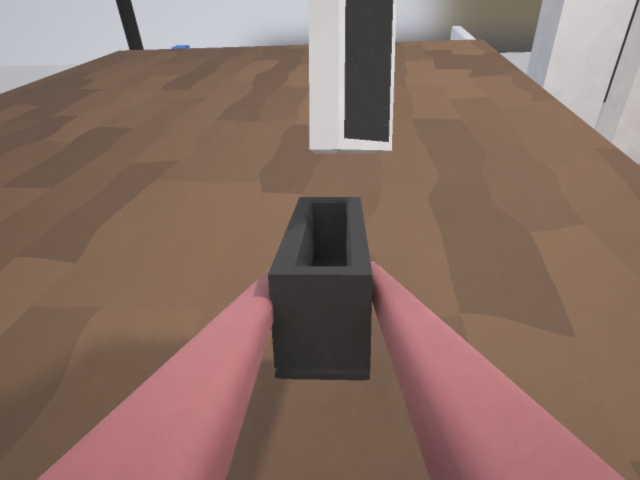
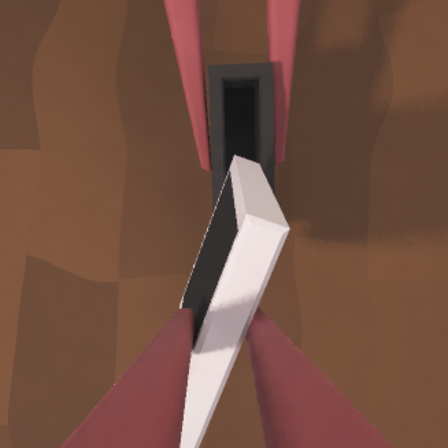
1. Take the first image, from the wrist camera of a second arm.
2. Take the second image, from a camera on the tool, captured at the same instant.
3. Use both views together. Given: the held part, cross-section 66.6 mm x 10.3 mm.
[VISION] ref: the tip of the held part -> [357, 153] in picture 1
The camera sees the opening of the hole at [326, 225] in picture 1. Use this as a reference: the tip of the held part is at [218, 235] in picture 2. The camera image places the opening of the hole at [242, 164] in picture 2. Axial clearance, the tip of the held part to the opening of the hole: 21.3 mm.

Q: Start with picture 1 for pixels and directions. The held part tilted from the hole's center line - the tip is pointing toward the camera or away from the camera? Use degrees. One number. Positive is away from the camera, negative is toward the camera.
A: -8
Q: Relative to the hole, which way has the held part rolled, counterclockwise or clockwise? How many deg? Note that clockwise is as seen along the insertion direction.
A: clockwise, 21°
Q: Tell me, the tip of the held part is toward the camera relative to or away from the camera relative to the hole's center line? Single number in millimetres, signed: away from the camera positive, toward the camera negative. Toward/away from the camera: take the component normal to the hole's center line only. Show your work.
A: Tip at [357, 153], hole at [326, 225]
Gap along the axis ≈ 21.3 mm
Pushed straight in, it lands at [356, 204]
Its miss has a component of 20.7 px away from the camera
Scale that way ≈ 0.73 px/mm
Offset = 20.7 / 0.73 = 28.4 mm
Answer: 28.4
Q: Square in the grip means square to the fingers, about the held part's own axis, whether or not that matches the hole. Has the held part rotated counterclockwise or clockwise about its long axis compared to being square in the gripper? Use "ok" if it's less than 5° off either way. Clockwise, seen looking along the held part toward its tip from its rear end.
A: clockwise
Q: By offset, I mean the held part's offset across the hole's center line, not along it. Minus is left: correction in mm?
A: -11.9 mm
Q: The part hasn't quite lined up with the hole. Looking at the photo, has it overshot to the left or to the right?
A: It has overshot to the right.
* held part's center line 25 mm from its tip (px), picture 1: [358, 88]
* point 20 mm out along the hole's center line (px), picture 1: [325, 169]
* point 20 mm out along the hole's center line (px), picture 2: [245, 164]
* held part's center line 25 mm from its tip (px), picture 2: [218, 253]
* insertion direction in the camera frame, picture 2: [0.03, -0.19, 0.98]
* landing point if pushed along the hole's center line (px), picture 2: [217, 229]
